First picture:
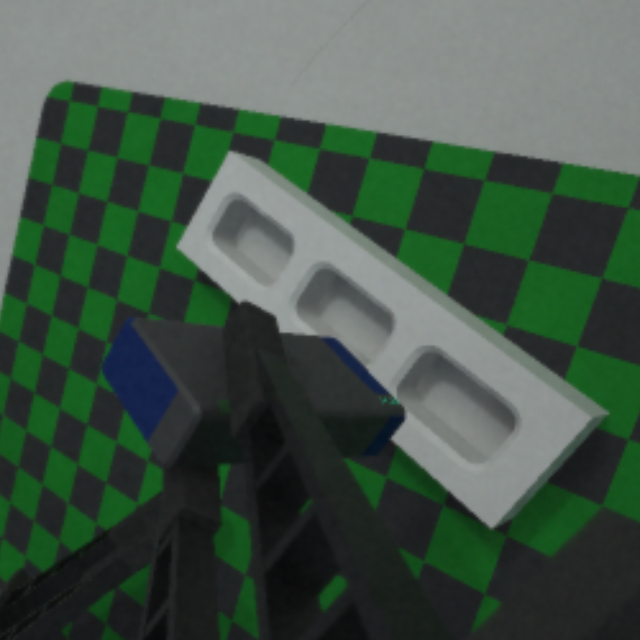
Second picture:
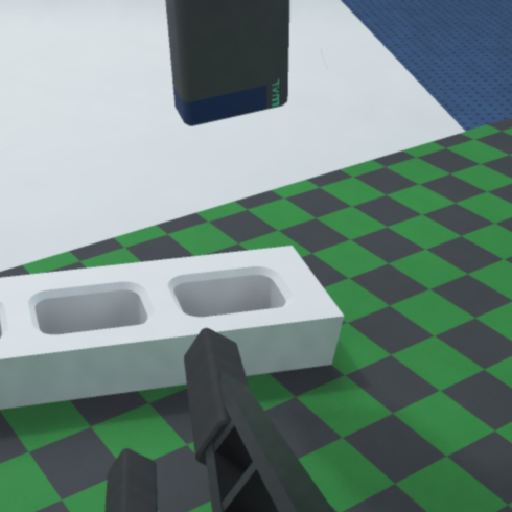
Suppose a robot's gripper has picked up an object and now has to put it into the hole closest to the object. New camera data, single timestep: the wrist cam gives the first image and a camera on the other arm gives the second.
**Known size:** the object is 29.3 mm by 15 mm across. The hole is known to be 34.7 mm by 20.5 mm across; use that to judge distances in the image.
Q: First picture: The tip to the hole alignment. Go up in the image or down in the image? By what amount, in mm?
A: down, 6.8 mm
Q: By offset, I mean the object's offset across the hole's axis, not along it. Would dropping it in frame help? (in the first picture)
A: Yes
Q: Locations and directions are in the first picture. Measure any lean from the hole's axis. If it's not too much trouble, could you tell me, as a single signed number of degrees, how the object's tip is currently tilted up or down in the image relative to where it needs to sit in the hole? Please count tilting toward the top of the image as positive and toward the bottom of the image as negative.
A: -5°
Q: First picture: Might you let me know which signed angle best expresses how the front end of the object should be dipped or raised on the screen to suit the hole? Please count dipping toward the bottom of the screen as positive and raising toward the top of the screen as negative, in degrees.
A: -5°
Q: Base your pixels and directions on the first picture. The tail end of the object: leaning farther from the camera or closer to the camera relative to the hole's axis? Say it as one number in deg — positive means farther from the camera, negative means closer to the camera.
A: 8
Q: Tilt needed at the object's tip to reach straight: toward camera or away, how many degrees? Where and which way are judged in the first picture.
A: Away, 8°
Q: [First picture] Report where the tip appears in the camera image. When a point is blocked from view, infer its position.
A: (353, 395)
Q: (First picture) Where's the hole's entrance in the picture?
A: (450, 407)
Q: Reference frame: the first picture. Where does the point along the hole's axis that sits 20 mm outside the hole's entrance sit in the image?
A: (423, 411)
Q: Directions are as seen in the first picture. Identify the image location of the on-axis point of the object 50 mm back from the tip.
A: (203, 391)
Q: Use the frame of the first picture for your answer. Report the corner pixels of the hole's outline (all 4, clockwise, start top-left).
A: (425, 344), (521, 419), (476, 472), (387, 395)
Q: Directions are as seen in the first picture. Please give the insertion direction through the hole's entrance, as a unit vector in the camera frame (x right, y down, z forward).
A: [0.67, 0.01, 0.74]
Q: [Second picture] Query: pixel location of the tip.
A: (230, 106)
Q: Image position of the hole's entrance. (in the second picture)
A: (230, 290)
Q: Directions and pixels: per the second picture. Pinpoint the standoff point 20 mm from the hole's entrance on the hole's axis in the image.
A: (236, 236)
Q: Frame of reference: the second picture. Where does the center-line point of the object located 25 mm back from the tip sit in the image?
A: (227, 13)
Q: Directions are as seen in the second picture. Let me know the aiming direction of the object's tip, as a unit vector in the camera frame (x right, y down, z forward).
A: [0.15, 0.70, 0.70]
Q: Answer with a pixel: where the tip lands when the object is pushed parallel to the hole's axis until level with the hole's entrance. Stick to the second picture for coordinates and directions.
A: (211, 284)
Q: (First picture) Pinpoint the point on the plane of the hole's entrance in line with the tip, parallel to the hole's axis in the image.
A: (447, 384)
